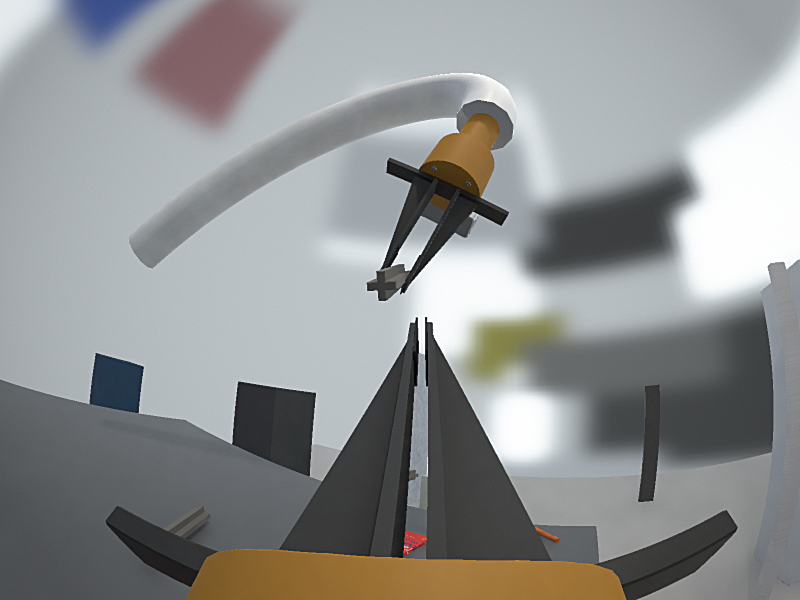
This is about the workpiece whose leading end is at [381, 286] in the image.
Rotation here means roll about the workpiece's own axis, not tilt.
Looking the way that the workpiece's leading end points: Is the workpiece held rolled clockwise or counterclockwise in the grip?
Clockwise
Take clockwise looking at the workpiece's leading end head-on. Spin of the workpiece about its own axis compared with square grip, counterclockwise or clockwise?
Counterclockwise
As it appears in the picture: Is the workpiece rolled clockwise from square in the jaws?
No
